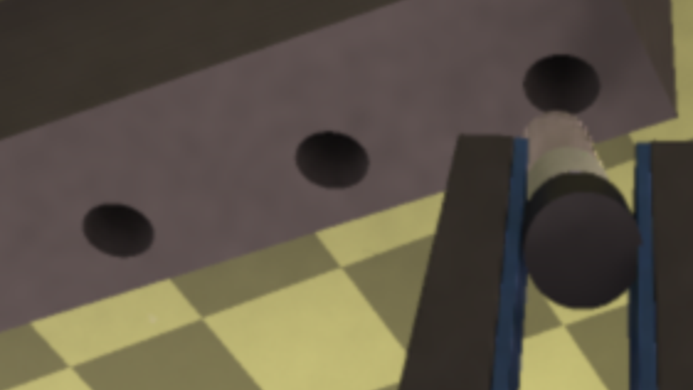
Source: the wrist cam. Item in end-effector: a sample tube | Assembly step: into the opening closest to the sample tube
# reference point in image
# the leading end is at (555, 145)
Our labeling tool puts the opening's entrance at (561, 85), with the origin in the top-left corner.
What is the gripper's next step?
Tilt the sample tube's tail end 3° left and 29° to the far side, pivoting on its leading end. Move the sample tube 1 mm to the far side. Then push it straight in.
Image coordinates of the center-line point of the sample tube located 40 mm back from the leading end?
(576, 226)
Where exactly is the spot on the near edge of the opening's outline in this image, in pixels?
(563, 54)
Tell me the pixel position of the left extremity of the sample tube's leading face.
(523, 144)
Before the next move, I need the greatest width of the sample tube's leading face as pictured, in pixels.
64 px
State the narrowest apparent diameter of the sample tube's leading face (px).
63 px
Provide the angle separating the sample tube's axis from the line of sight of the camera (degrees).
11°
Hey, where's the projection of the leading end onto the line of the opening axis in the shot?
(558, 153)
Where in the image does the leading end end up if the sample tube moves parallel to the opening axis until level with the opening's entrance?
(559, 77)
